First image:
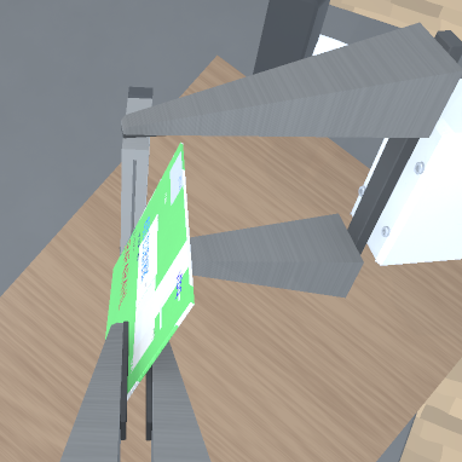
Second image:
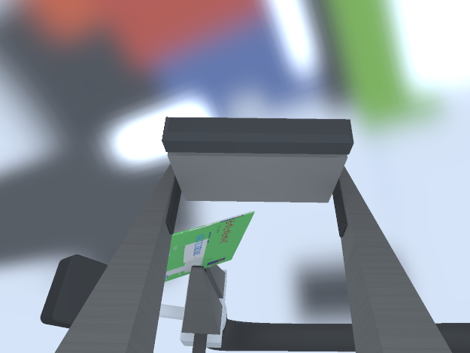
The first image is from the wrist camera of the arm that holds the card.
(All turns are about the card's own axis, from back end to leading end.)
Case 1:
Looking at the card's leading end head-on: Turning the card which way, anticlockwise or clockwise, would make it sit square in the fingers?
clockwise
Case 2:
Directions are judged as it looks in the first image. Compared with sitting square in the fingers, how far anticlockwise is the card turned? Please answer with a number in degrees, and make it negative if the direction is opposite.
-24.9
